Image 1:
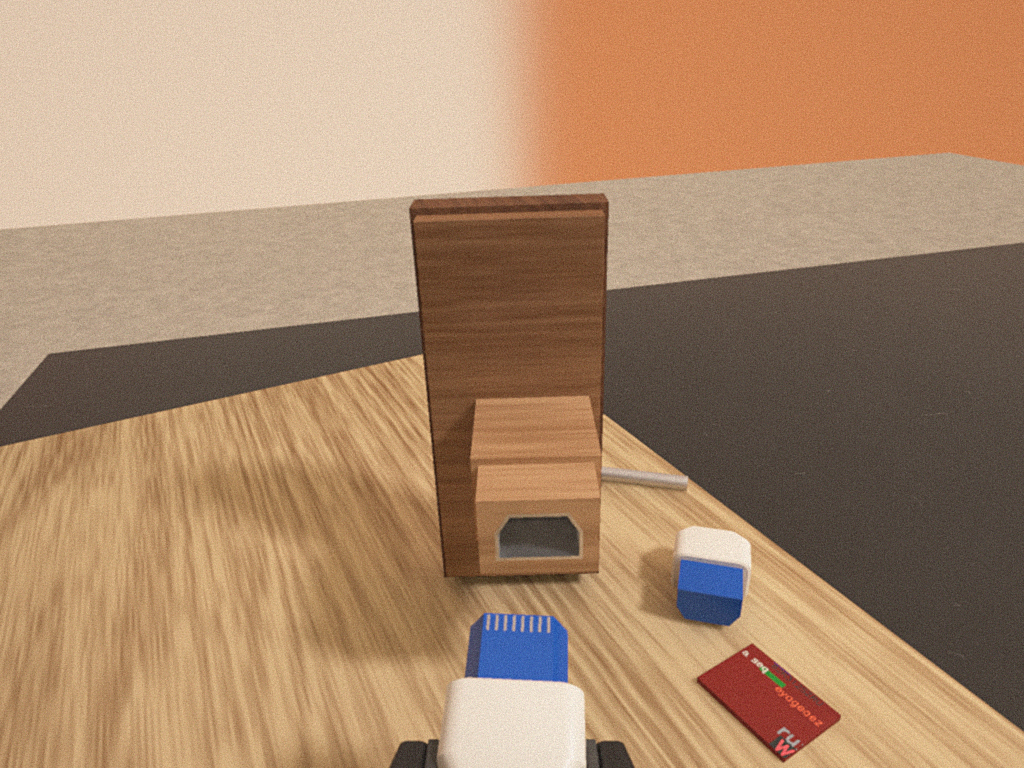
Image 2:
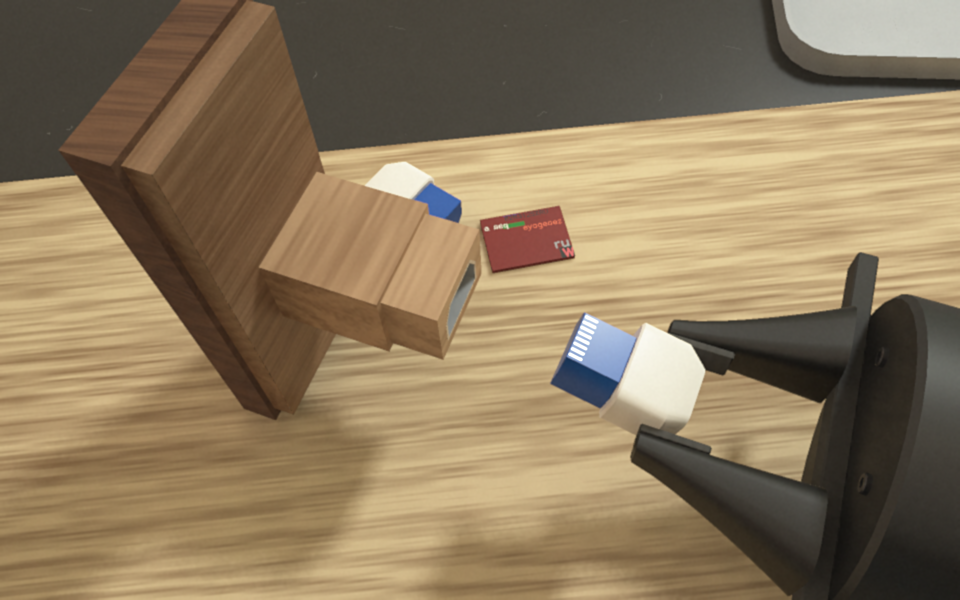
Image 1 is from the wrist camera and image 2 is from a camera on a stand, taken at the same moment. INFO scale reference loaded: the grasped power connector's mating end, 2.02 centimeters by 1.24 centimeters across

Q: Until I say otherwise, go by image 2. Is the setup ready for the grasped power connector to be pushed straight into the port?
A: No. Swing the grasped power connector's rear end 9 deg toward the top of the picture and 9 deg nearer to the camera, pivoting on its leading end. Move the grasped power connector 3.8 mm toward the top of the picture and 4.1 mm further from the camera. Then push it straight in.
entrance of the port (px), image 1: [538, 537]
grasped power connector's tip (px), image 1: [518, 631]
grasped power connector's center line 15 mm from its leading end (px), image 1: [515, 700]
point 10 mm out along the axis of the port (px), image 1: [540, 563]
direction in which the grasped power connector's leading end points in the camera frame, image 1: [0.06, -0.62, 0.78]
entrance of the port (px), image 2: [461, 295]
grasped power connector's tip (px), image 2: [569, 343]
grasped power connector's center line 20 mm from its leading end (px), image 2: [637, 377]
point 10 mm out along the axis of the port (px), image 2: [494, 306]
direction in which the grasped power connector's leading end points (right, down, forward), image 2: [-0.90, -0.44, 0.05]
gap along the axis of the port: 33.0 mm
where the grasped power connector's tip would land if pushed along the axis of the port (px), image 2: [453, 307]
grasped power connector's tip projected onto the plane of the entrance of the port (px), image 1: [517, 531]

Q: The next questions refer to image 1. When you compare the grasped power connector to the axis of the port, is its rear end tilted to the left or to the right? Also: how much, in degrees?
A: 4 deg left
